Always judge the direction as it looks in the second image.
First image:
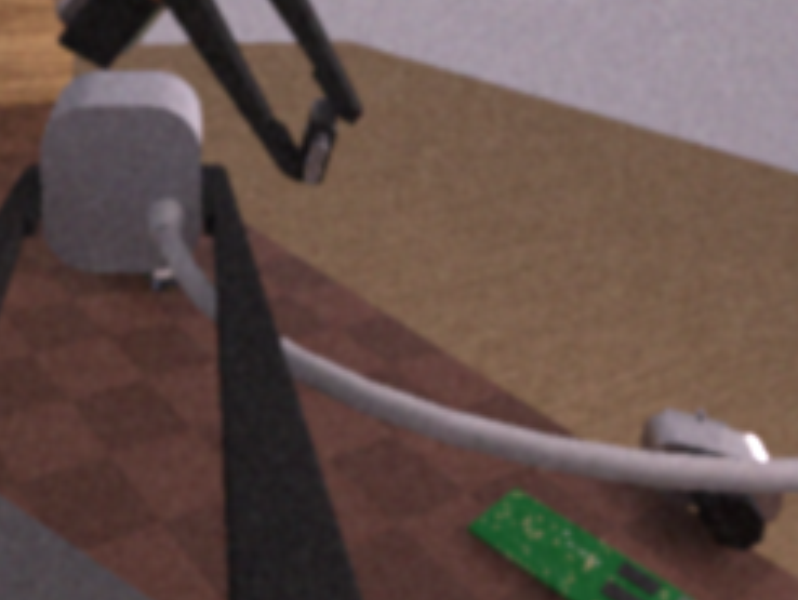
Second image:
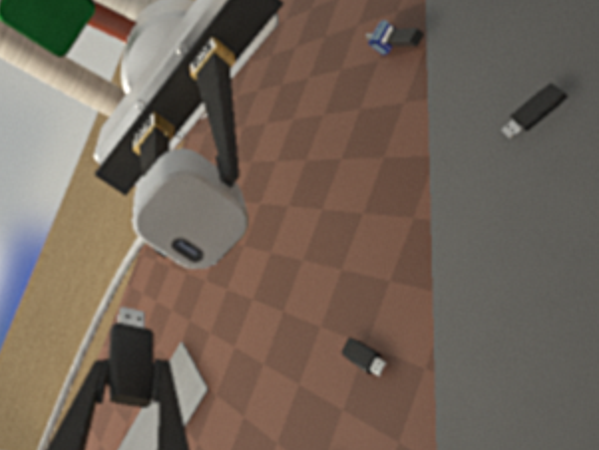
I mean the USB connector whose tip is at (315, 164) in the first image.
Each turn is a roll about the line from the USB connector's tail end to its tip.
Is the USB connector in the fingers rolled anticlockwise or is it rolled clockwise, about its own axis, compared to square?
Clockwise
